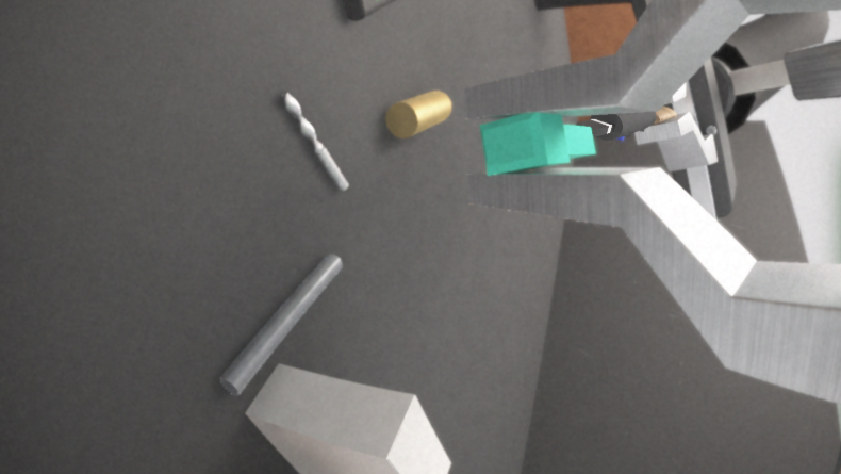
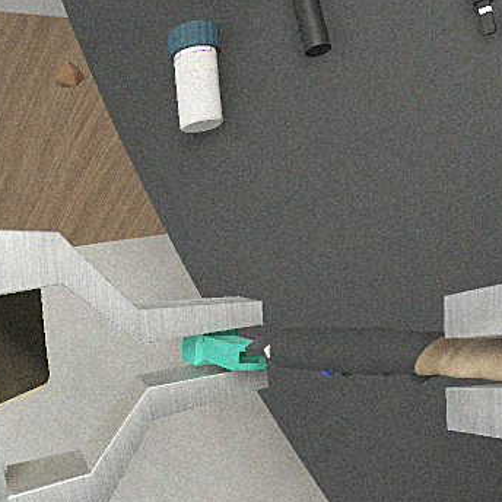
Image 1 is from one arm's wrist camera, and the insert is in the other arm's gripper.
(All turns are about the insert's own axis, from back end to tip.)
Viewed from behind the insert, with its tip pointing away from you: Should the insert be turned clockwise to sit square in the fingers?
yes
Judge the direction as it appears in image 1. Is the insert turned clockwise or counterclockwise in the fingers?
clockwise
